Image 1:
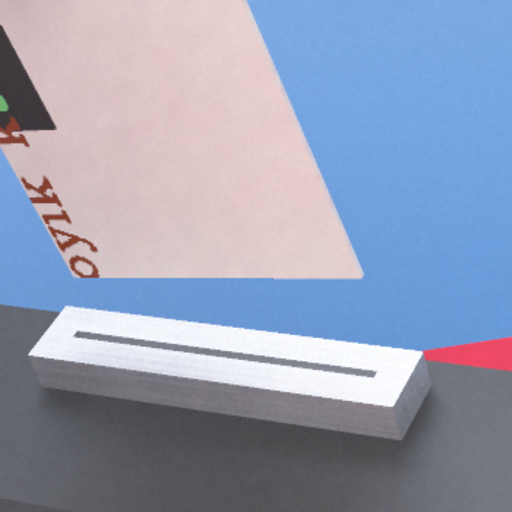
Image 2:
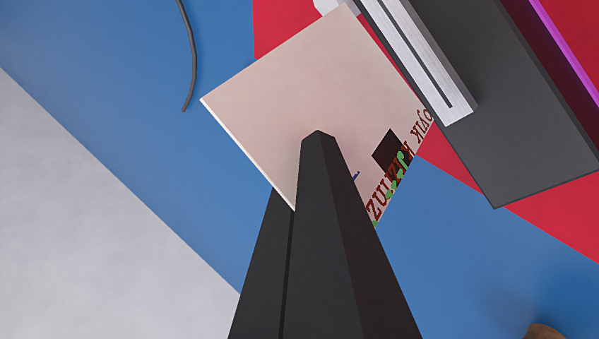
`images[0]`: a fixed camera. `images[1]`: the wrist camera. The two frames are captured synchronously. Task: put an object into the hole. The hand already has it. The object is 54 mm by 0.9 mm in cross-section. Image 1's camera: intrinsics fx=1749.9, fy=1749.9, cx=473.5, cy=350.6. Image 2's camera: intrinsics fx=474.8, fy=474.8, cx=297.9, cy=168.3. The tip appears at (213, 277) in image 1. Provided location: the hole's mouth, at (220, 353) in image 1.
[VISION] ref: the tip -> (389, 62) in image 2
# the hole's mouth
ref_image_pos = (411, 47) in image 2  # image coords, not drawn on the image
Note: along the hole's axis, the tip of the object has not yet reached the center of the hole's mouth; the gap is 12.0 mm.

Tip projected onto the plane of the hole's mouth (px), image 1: (232, 334)
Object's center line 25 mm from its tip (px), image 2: (366, 88)
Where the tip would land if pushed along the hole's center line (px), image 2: (401, 54)

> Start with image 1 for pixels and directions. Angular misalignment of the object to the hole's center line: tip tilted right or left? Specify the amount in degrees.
7° right

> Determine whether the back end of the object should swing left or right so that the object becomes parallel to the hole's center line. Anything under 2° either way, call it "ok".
Right

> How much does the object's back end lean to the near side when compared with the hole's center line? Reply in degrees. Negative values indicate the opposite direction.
-4

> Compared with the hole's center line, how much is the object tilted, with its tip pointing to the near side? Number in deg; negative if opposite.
4

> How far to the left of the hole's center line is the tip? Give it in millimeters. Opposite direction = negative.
-2.8

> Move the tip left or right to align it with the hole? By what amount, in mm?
2.8 mm left
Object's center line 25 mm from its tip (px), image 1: (148, 147)
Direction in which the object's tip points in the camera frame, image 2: [0.44, -0.51, 0.74]
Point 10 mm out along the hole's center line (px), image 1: (203, 305)

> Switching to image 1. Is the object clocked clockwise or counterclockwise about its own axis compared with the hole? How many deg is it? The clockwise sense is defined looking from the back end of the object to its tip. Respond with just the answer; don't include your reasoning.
0°

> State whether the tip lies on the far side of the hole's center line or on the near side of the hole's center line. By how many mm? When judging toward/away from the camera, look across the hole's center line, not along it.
3.6 mm to the far side

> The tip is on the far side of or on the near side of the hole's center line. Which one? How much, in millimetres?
3.6 mm to the far side
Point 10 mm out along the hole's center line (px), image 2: (401, 54)
